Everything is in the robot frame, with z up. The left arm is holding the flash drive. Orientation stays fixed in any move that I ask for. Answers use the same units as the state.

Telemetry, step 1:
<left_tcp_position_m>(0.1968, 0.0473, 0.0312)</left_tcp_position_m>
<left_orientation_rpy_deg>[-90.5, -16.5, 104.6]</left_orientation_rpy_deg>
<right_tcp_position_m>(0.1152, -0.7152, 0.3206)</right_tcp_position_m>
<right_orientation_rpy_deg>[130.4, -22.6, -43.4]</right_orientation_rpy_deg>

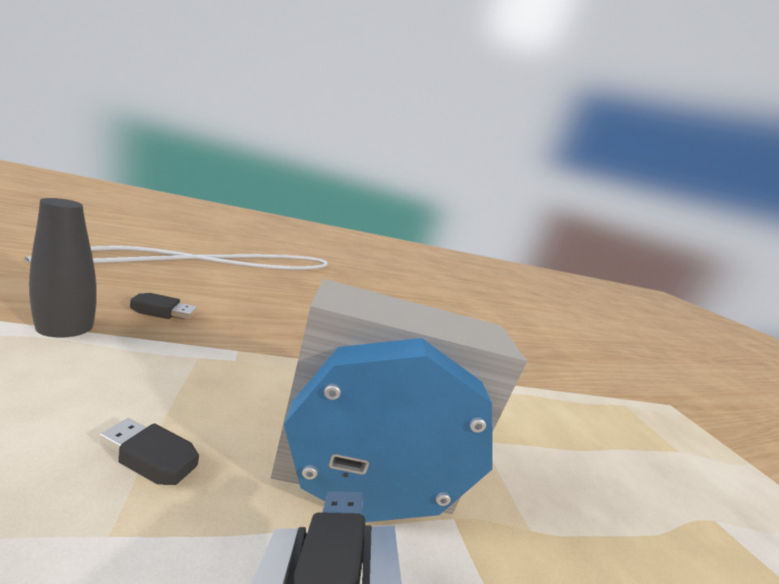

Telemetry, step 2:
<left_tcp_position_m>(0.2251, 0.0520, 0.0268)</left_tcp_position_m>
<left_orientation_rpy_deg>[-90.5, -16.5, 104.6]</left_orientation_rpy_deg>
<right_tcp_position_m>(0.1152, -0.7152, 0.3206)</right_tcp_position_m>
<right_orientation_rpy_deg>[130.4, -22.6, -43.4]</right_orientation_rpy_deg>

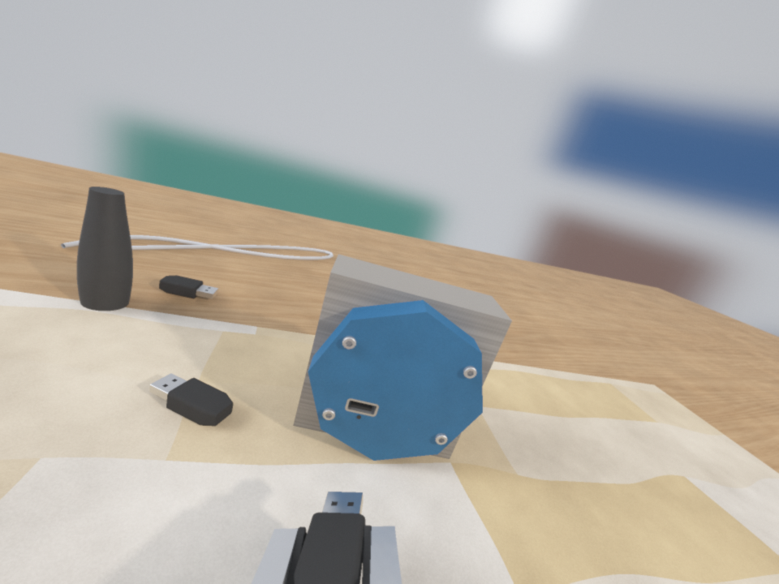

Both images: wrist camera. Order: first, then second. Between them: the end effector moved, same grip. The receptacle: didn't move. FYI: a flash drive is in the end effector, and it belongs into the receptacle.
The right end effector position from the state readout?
(0.1152, -0.7152, 0.3206)
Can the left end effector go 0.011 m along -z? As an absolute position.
(0.2251, 0.0520, 0.0158)
